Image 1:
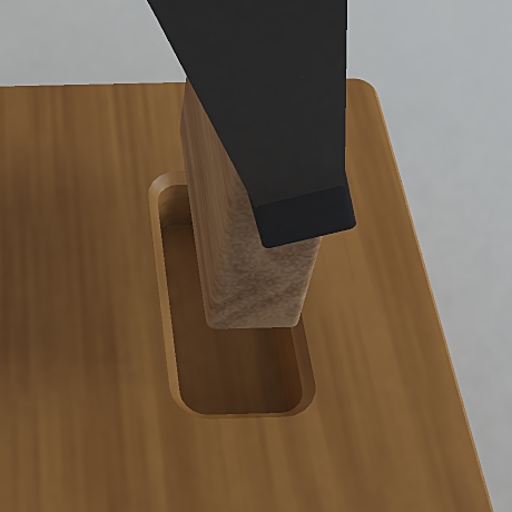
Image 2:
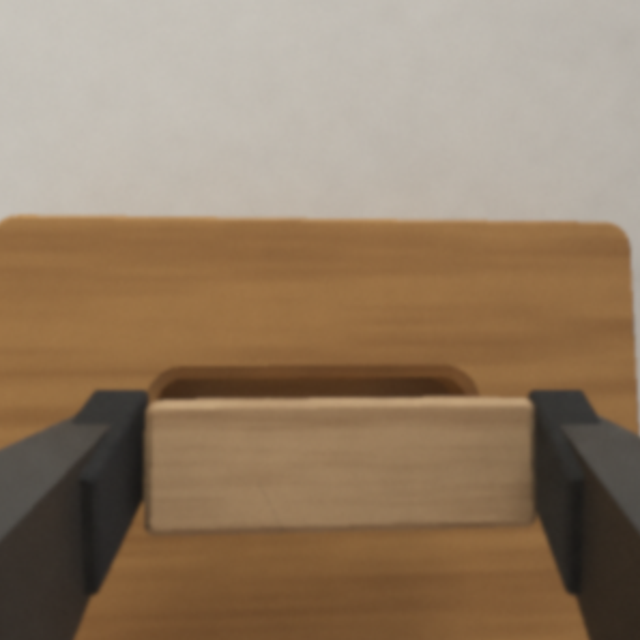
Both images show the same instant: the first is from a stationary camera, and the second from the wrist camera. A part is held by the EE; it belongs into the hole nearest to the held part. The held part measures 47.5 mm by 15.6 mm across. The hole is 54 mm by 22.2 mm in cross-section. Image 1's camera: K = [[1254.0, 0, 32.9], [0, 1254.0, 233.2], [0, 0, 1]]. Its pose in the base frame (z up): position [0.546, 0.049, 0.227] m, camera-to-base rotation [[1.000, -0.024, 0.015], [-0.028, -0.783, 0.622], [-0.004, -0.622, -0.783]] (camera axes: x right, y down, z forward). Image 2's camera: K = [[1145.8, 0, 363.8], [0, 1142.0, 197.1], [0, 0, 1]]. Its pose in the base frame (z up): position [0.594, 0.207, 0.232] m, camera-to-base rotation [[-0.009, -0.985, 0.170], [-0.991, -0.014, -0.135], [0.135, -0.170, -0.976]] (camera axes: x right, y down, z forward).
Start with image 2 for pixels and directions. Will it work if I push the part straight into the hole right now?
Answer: Yes. It's lined up and straight, so push it straight in.
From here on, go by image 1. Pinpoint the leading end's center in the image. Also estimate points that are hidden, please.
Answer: [234, 221]
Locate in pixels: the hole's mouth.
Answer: [226, 284]
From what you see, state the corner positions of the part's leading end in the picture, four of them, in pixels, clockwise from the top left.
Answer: [183, 130], [255, 128], [292, 325], [211, 327]
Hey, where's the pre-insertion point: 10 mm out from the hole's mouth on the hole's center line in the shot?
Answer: [233, 252]
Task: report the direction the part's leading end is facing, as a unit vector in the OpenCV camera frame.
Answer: [0.00, 0.62, 0.78]
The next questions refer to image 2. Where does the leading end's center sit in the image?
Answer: [314, 449]
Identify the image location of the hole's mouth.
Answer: [315, 442]
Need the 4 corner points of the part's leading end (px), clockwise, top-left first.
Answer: [166, 405], [457, 402], [459, 492], [164, 498]
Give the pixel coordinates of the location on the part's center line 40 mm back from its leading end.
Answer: [343, 464]
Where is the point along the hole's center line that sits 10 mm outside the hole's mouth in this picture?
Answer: [320, 445]
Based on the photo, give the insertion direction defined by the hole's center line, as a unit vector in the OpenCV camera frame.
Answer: [-0.14, 0.17, 0.98]
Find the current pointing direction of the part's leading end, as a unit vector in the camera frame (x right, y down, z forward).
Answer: [-0.13, 0.17, 0.98]
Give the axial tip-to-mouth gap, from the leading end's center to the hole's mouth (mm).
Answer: 16.8 mm
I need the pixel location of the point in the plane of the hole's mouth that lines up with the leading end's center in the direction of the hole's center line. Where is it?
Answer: [304, 444]
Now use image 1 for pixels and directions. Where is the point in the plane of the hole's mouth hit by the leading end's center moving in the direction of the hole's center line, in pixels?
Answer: [224, 277]
